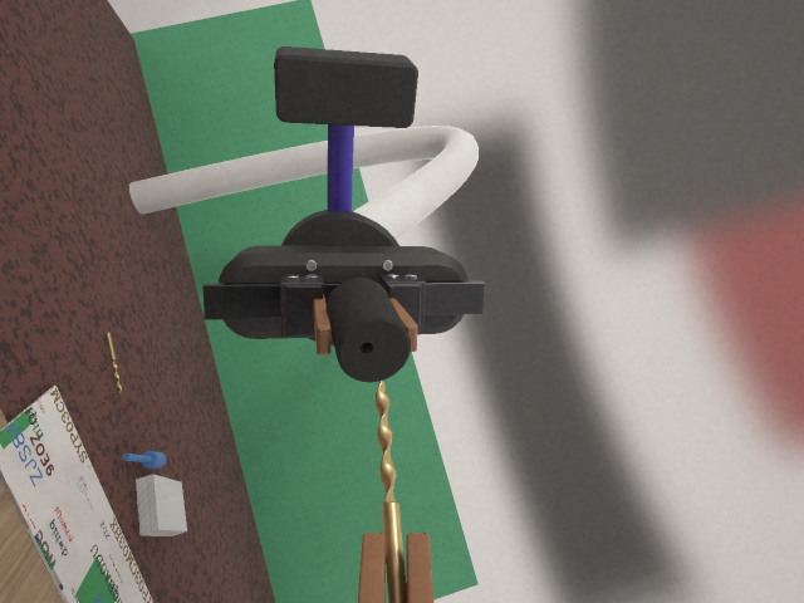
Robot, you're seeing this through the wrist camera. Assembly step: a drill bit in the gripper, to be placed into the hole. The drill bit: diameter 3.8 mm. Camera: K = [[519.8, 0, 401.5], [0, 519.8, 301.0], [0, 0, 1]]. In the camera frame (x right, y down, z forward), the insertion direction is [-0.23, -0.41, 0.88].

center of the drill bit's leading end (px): (381, 385)
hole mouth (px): (366, 348)
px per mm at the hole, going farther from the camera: 2.8
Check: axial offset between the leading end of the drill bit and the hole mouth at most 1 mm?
no
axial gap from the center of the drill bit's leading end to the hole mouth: 26.9 mm
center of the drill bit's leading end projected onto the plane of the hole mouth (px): (364, 336)
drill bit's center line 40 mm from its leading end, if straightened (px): (422, 499)
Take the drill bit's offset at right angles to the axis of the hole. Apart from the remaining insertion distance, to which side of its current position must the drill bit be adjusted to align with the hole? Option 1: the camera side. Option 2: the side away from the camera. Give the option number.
2
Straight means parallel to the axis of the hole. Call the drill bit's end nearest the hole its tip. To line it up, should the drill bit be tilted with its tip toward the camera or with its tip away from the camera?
Tilt it 20° with its tip away from the camera.
